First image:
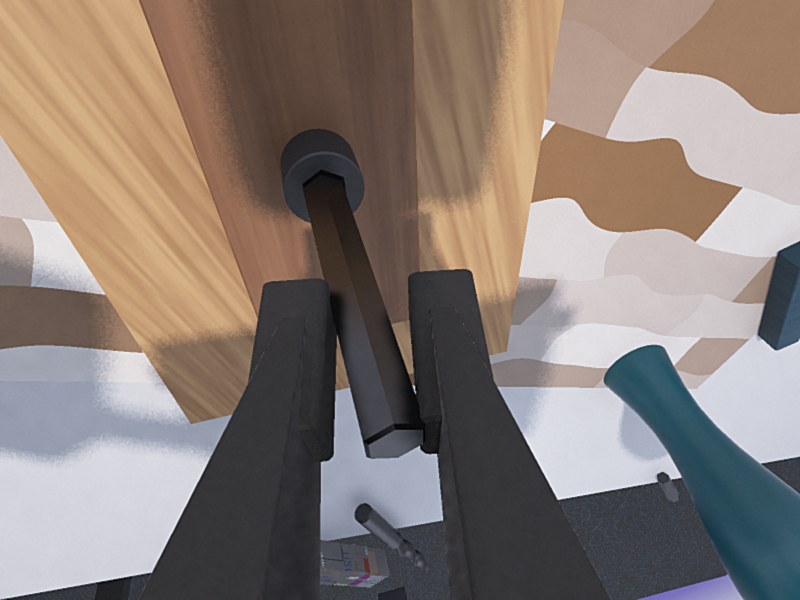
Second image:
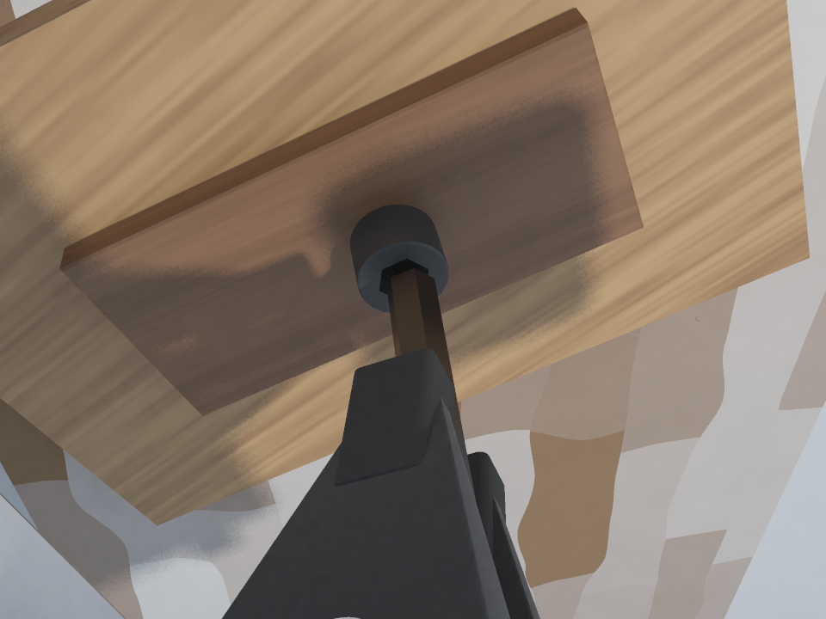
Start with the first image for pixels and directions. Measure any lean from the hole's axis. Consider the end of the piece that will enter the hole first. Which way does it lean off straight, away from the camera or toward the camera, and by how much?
Toward the camera, 5°
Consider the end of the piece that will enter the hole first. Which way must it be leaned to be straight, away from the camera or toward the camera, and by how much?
Away from the camera, 5°
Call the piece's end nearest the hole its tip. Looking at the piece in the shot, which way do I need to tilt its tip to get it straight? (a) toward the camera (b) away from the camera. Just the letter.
b
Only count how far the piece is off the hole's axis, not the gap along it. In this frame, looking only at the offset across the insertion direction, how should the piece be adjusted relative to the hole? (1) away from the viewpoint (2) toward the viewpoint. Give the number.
1
